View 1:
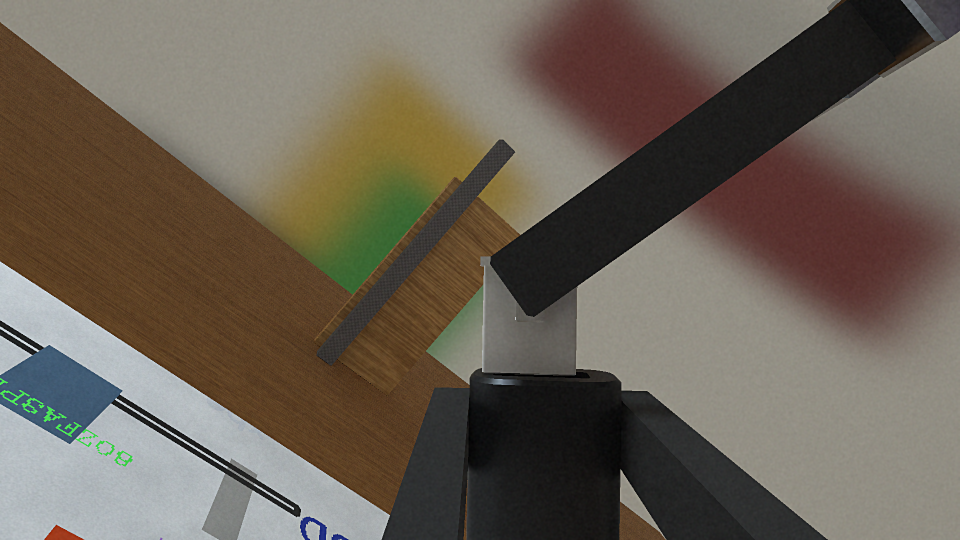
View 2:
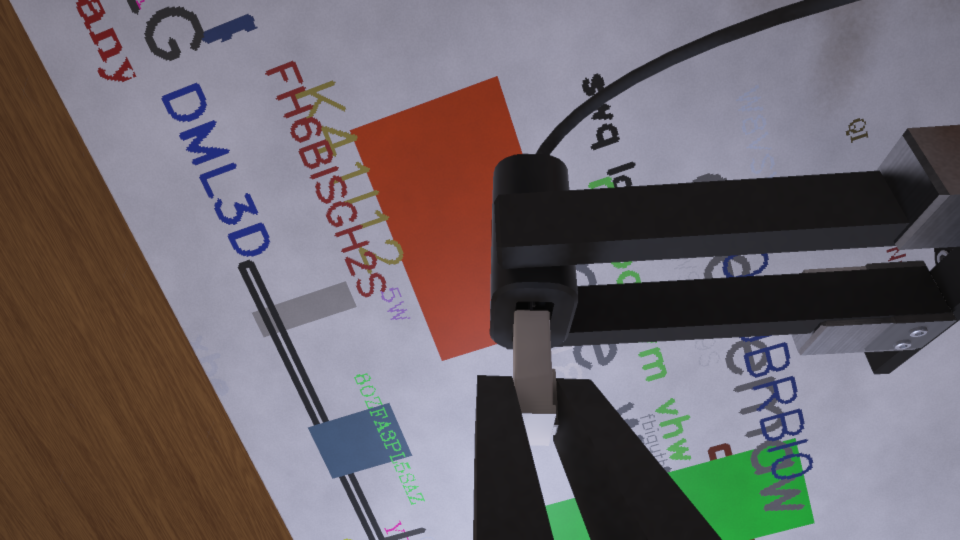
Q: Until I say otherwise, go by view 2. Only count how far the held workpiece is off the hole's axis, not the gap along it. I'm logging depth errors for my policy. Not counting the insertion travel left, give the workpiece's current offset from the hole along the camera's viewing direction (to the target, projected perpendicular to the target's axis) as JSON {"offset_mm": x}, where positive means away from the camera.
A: {"offset_mm": 3.0}

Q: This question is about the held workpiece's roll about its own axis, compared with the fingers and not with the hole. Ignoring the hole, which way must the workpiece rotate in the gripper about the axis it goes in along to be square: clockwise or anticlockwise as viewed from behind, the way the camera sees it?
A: clockwise

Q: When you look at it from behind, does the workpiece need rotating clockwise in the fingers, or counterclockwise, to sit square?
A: clockwise

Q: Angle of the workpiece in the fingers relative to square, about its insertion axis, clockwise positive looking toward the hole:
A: -3.3°

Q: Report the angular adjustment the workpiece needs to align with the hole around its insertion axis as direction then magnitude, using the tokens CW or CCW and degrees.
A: CW 2.1

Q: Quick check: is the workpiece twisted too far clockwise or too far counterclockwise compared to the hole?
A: counterclockwise

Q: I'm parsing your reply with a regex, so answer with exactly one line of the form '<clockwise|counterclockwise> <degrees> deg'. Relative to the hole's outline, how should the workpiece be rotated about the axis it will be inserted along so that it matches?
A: clockwise 2.1 deg
